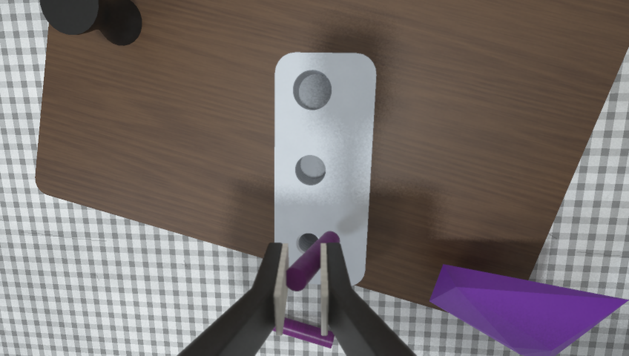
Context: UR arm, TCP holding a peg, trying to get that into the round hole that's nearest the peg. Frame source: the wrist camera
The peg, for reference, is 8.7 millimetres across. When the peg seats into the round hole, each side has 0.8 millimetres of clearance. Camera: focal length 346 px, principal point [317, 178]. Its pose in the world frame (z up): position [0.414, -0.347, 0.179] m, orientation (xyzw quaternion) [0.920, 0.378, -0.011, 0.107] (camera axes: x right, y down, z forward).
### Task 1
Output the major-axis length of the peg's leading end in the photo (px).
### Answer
19
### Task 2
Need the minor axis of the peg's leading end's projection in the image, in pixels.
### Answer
17
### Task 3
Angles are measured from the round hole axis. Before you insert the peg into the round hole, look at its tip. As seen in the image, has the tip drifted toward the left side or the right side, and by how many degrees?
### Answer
The right side, 14 degrees
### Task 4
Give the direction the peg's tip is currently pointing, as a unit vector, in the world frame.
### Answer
[0.18, 0.16, -0.97]
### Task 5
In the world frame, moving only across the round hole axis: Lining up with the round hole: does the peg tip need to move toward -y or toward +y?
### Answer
-y
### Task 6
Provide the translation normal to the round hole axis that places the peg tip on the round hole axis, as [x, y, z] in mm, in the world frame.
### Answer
[-4.3, -11.9, 0.0]
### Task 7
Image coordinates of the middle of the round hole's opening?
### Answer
[308, 243]
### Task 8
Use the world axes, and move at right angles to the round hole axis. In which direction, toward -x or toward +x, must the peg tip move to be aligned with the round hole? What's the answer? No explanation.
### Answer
-x
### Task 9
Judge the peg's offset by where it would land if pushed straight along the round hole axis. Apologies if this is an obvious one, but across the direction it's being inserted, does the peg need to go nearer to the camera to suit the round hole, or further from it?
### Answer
further
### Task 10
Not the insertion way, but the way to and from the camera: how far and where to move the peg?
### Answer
8 mm farther from the camera
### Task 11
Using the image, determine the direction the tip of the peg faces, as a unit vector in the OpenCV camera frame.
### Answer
[0.34, -0.17, 0.93]
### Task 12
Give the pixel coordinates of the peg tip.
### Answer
[330, 240]
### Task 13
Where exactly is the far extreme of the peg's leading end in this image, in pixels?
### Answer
[328, 248]
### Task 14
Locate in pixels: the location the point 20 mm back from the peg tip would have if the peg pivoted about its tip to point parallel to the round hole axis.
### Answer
[327, 258]
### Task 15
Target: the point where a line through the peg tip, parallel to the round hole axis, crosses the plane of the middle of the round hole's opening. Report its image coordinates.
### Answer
[331, 233]
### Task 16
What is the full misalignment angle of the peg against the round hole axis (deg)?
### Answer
14
